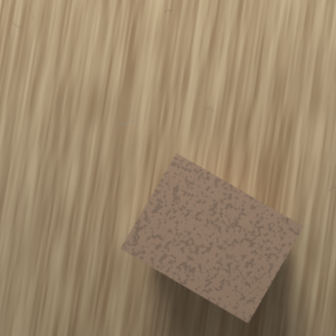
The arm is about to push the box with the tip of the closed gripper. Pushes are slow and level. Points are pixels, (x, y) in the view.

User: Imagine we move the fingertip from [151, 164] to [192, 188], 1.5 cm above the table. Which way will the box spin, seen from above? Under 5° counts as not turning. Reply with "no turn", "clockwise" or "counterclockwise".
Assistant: clockwise
